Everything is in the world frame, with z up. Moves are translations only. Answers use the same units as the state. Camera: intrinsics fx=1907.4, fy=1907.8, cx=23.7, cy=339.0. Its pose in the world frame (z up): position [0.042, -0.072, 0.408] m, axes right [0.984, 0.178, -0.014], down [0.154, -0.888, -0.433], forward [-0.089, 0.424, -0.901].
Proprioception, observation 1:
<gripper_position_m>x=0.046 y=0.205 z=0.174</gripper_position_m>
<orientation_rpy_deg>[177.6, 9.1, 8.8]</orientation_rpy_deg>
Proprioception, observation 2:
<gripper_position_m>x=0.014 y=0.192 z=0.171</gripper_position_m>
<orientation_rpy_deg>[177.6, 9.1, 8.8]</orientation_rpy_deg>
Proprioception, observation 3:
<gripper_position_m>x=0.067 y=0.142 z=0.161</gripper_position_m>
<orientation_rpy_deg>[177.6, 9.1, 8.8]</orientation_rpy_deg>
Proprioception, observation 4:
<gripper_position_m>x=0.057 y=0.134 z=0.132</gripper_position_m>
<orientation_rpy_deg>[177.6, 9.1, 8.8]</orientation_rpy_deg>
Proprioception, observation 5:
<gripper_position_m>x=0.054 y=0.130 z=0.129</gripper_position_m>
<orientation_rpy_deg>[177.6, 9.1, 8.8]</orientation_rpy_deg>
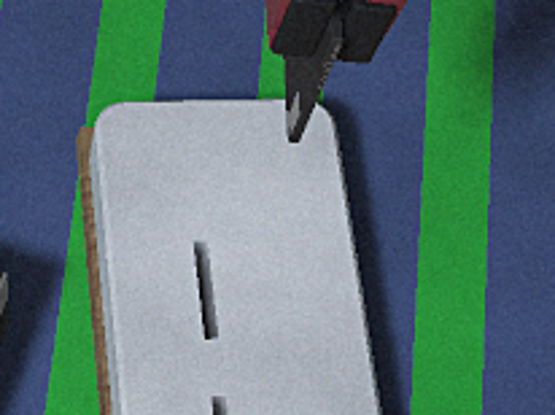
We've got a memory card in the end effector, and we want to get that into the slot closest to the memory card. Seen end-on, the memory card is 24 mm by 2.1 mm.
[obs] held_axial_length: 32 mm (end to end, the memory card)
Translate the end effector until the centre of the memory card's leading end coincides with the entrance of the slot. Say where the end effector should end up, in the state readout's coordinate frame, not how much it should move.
x=0.044 y=0.132 z=0.040
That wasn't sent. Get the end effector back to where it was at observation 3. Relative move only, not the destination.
x=0.013 y=0.012 z=0.032
